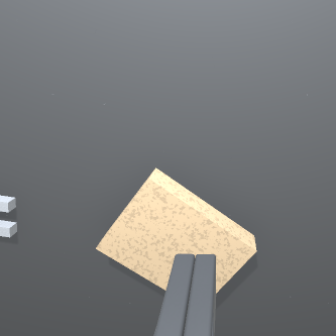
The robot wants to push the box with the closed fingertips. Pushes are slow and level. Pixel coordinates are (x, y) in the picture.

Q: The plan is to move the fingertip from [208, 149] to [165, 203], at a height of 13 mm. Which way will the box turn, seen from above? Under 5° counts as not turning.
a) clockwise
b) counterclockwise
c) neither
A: b

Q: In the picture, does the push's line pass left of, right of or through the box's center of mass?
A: Left of it

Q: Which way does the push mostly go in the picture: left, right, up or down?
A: down
